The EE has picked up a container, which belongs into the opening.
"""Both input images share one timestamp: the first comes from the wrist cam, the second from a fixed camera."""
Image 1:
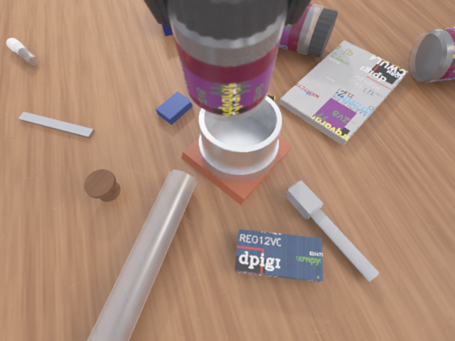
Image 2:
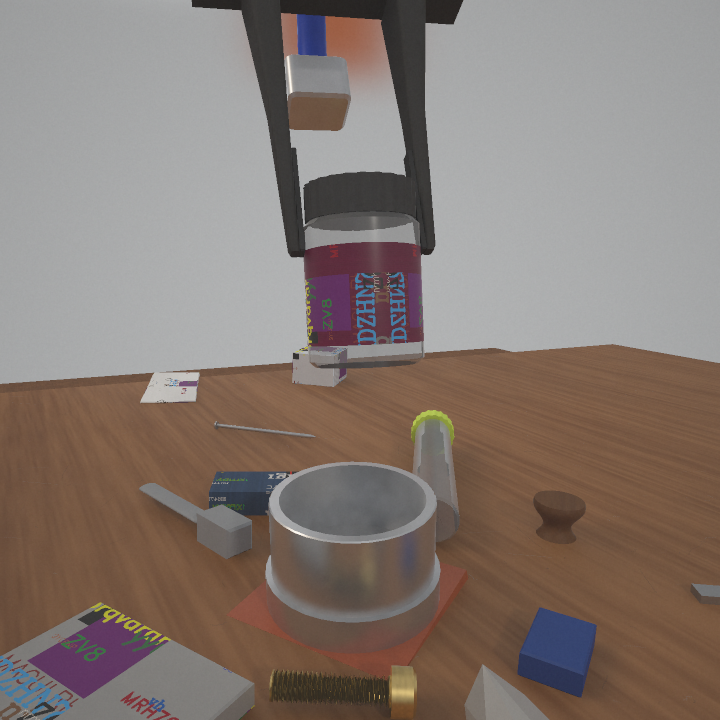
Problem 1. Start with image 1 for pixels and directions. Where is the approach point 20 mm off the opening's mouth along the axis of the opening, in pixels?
(241, 94)
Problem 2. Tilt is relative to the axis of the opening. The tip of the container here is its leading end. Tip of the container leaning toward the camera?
No
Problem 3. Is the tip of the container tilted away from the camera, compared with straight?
Yes
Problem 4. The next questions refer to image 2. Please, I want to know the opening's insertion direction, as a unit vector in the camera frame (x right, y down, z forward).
[0.00, 0.97, 0.26]
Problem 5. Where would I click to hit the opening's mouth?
(352, 496)
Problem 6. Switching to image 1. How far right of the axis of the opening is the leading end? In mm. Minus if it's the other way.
-8.0
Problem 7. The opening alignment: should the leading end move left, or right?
Right
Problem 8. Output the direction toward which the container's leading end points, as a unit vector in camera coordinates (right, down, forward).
[0.00, 0.32, 0.95]
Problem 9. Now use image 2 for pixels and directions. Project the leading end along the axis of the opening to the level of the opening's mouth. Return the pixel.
(366, 471)
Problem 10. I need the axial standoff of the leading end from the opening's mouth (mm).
40.5
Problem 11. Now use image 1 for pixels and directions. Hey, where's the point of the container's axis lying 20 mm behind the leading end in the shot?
(227, 59)
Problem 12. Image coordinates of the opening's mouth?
(240, 117)
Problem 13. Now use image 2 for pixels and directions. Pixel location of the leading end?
(366, 364)
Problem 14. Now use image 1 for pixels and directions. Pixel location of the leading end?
(227, 88)
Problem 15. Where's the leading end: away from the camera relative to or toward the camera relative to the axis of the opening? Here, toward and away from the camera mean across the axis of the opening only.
Toward
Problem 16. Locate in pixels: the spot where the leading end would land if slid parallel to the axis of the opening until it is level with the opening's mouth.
(227, 137)
